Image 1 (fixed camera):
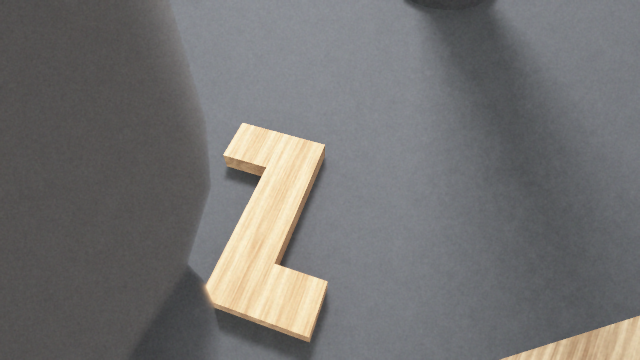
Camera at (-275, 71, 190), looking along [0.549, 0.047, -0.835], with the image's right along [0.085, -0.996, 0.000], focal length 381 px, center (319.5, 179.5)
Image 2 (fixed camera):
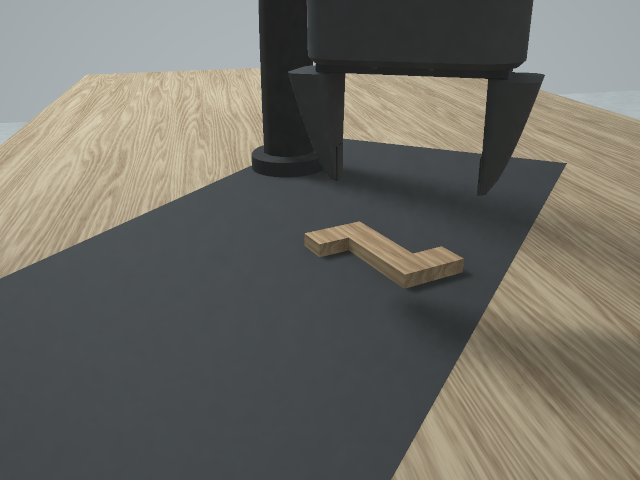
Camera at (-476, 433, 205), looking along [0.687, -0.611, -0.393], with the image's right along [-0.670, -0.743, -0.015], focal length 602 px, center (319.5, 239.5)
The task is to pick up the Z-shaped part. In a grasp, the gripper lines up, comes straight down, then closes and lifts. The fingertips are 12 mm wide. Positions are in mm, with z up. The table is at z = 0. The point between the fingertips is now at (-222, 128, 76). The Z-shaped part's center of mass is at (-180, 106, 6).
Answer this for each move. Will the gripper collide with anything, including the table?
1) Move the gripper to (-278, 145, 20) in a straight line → No
